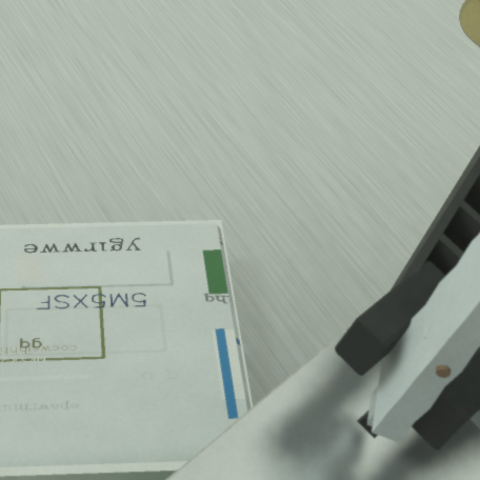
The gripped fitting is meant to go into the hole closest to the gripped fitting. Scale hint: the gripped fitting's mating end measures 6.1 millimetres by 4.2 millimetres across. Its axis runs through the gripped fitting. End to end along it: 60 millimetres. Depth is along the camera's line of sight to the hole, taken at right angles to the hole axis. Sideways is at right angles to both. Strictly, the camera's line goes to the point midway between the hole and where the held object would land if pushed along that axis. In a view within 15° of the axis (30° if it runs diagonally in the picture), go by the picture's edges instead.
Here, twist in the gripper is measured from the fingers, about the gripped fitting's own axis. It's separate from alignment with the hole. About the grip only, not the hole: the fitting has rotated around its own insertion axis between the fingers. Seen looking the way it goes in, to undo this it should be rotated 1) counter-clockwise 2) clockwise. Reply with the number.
2

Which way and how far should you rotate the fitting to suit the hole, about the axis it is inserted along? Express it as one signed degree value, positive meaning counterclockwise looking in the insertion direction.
-31°

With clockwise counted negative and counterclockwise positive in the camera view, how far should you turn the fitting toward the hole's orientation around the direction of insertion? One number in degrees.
-31°

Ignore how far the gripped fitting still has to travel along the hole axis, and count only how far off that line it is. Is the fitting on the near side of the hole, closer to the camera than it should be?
Yes

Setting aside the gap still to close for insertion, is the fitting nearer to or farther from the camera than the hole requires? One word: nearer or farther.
nearer
